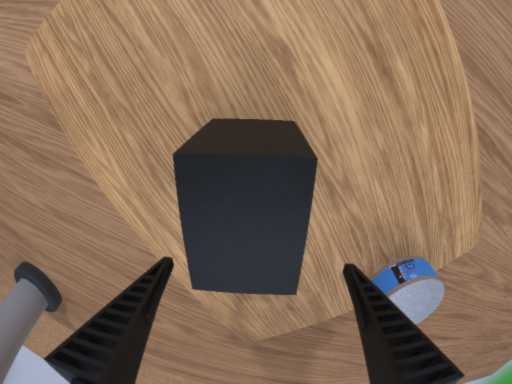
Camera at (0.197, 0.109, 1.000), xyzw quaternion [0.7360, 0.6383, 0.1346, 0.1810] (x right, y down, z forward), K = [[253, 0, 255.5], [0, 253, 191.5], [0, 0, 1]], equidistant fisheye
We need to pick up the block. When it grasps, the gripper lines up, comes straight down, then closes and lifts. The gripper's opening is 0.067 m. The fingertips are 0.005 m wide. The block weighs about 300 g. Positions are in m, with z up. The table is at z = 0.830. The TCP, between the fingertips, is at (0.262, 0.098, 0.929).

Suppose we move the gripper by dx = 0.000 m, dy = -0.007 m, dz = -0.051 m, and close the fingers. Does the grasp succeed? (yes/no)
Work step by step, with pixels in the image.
Open fingertips: (189, 202) and (308, 206)
Their height above the table: 0.048 m
Way in: clear.
The fingers overlap it by 0.032 m from their tips.
Width at the pads: 0.055 m
Once gripped, the pads press on it head-on.
Weight: about 300 g
Center of mass: (248, 195), 0.004 m horizontally from the middle of where it's gripped
The pads can hold that.
Answer: yes

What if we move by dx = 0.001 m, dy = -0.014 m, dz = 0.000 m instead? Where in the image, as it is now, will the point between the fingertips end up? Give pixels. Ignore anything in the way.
(223, 272)

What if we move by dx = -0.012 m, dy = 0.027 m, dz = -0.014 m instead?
(322, 212)

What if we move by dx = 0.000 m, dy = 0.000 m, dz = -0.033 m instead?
(259, 221)

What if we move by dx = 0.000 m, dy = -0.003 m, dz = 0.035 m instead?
(244, 350)

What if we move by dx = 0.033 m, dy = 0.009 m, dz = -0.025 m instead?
(285, 277)

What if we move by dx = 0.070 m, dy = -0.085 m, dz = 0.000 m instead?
(144, 348)

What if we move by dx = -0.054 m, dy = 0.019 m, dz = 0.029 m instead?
(319, 139)

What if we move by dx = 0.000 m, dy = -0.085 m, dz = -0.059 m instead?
(132, 211)
